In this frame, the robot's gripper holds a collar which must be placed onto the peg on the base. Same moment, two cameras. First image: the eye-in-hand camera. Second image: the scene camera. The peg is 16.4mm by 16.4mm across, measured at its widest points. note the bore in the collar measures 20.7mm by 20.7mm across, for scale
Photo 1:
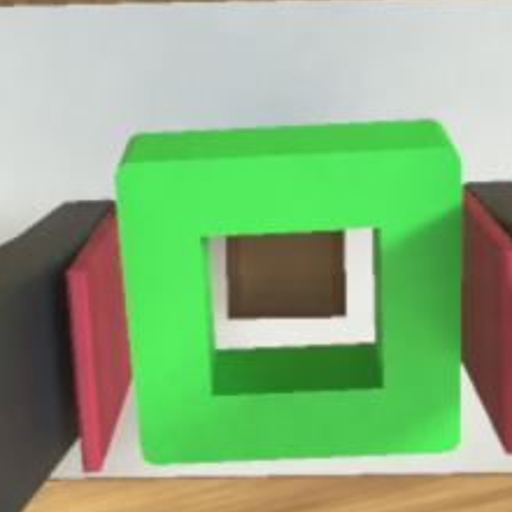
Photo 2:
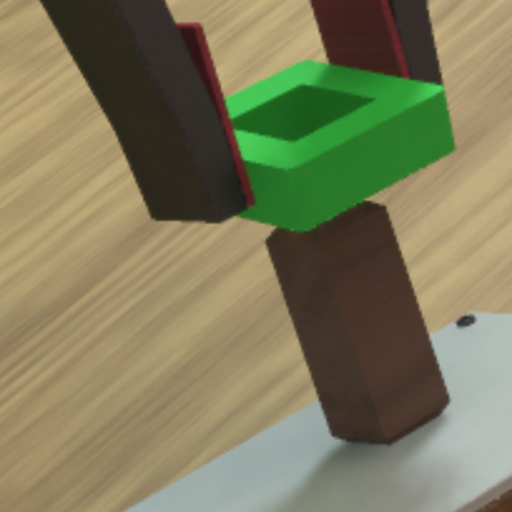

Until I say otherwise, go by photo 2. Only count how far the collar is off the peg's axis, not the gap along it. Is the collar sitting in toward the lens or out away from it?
out

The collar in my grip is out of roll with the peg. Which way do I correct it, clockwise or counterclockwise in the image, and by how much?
Clockwise, by 2°.

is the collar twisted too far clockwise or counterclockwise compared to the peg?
counterclockwise

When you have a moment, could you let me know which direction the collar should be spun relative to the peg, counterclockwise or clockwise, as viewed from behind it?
Clockwise

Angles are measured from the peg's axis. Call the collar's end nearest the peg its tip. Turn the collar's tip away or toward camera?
toward

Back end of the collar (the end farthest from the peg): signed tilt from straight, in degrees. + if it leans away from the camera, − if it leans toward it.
-9°

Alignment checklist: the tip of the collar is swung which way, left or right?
left
